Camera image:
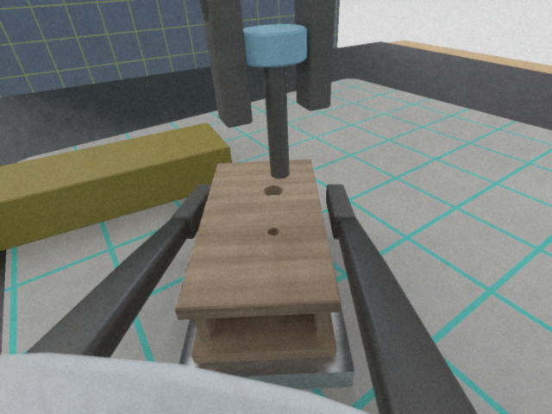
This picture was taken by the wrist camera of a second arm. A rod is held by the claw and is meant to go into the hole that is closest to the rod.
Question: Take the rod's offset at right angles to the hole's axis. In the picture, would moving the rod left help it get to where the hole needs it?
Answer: Yes

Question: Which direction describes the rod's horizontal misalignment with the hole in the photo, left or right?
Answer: Right

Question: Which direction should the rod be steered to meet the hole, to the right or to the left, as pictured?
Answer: It should be steered to the left.

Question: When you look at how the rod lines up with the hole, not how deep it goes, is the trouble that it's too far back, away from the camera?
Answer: No
